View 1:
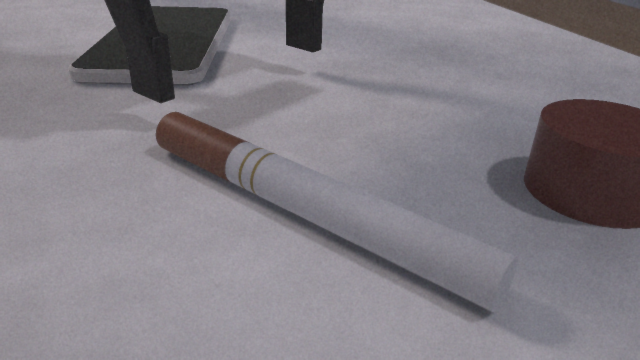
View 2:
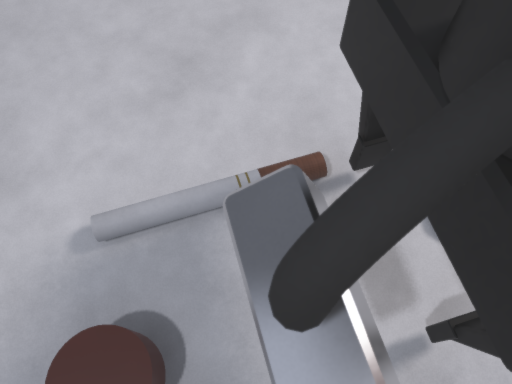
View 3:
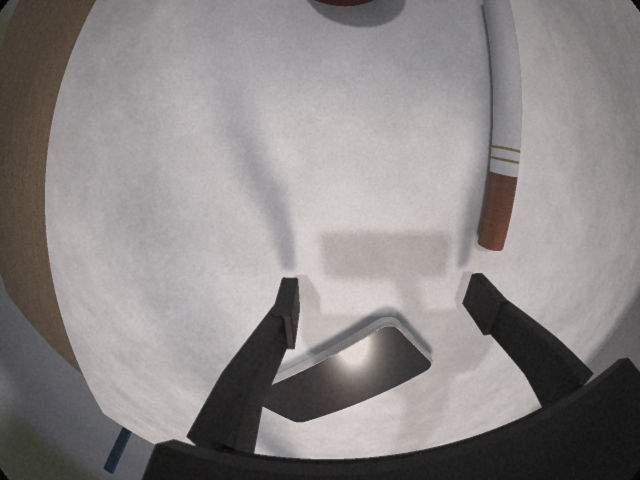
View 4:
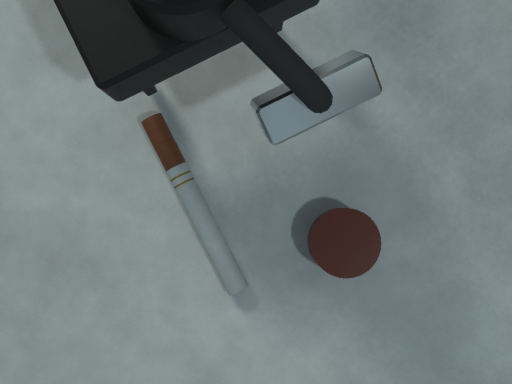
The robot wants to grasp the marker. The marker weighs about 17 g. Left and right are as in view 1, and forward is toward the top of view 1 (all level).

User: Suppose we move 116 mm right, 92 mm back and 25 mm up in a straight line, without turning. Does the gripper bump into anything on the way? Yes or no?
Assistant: No
